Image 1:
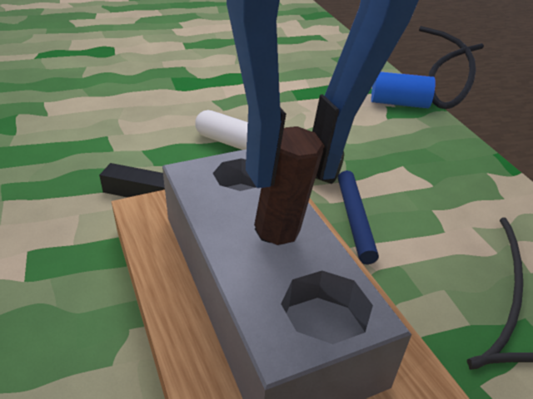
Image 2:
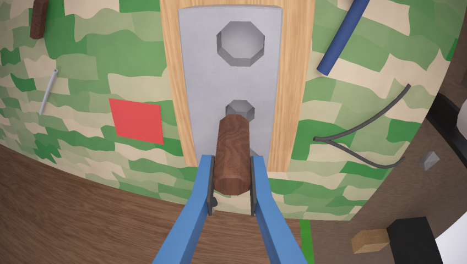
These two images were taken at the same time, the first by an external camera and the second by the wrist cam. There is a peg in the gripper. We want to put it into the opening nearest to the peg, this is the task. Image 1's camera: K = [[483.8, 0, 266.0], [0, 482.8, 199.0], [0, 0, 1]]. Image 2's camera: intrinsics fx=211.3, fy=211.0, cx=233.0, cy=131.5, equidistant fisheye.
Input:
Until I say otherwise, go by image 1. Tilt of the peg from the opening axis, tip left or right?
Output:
Left

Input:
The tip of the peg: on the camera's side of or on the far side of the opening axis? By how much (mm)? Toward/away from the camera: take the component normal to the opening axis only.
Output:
Camera's side, 6.7 mm

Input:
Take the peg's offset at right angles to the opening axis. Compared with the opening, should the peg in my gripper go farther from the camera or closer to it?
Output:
It should go farther from the camera.

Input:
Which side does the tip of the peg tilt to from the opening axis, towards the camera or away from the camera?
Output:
Away

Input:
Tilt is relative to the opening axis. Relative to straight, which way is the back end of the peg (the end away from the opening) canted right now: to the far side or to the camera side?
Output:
Camera side

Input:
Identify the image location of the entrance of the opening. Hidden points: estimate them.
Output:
(277, 229)

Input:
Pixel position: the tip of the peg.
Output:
(277, 229)

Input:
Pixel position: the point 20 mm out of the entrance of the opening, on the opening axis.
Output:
(280, 195)

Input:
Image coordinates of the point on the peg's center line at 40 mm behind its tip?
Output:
(293, 158)

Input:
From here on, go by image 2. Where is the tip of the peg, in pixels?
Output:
(234, 124)

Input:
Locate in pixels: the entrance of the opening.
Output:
(240, 112)

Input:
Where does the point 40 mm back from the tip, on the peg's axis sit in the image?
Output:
(232, 173)

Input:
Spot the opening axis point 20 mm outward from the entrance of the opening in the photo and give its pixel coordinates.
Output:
(237, 130)

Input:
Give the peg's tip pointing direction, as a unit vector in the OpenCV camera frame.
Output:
[0.03, -0.69, 0.73]

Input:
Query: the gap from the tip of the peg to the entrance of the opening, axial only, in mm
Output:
6.2 mm

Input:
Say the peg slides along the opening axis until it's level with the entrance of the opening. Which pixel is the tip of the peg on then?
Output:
(235, 119)

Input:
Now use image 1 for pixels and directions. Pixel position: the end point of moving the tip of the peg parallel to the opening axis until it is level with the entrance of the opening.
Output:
(276, 239)

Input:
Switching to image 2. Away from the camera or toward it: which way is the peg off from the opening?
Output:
away
